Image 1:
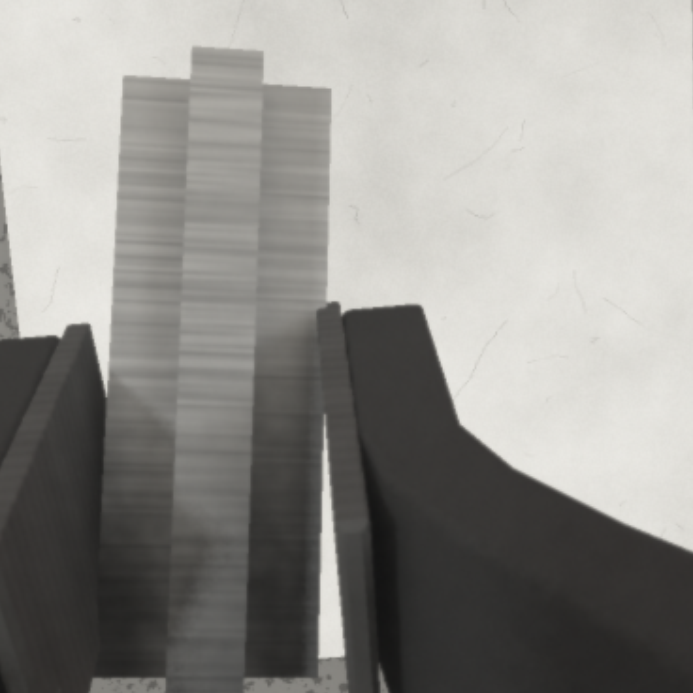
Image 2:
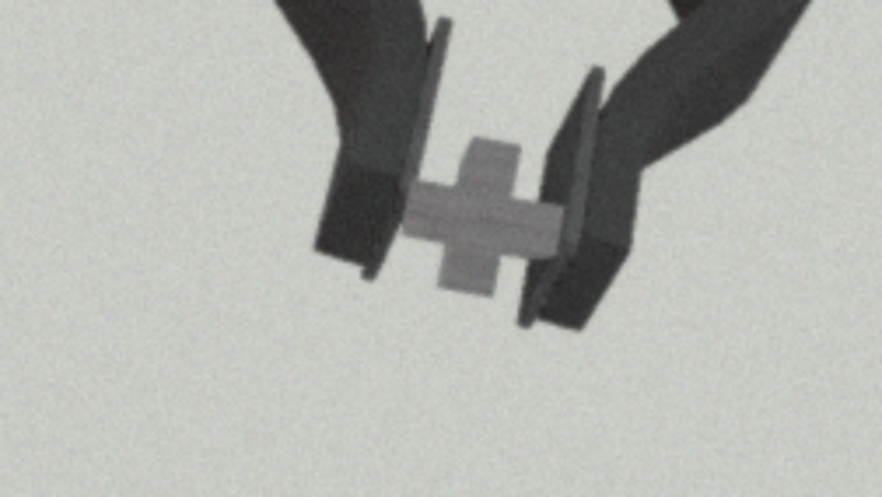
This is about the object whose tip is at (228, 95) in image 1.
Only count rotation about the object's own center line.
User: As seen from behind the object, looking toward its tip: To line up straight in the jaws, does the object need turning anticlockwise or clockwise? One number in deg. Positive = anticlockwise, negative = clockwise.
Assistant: 6
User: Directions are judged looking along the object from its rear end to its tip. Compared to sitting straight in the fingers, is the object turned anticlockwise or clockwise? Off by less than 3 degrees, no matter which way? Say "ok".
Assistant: clockwise
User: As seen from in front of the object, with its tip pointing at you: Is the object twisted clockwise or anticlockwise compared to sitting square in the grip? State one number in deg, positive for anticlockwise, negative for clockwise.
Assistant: 6
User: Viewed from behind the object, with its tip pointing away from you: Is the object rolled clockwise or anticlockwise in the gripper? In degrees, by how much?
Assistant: 6 degrees clockwise
